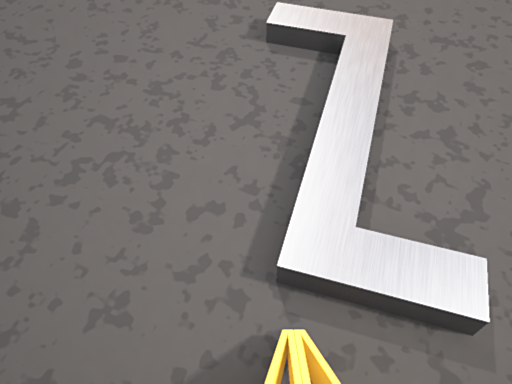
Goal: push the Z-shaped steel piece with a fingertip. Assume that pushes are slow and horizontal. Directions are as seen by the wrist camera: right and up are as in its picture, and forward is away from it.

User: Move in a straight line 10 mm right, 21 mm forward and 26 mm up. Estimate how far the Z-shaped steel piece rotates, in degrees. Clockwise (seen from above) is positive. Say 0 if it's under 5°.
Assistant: 0
